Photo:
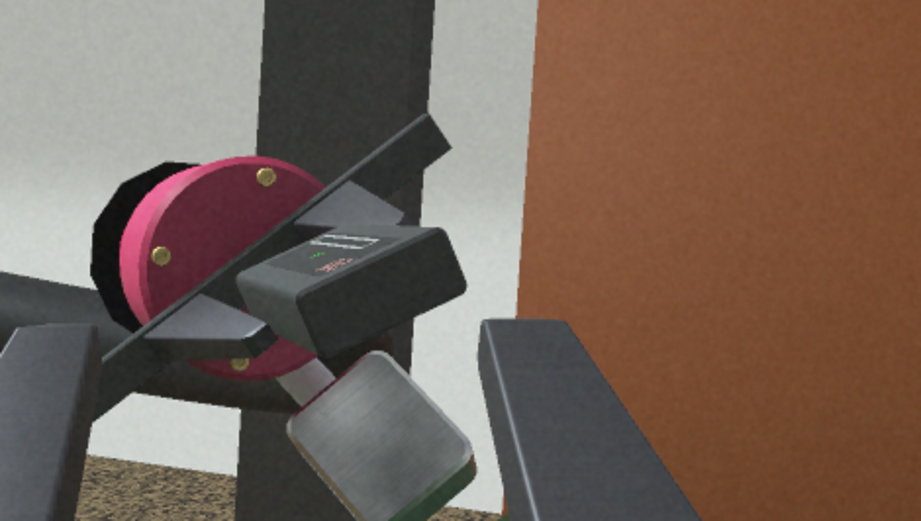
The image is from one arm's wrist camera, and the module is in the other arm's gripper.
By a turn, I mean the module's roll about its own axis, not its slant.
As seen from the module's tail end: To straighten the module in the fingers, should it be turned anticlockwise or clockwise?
Clockwise
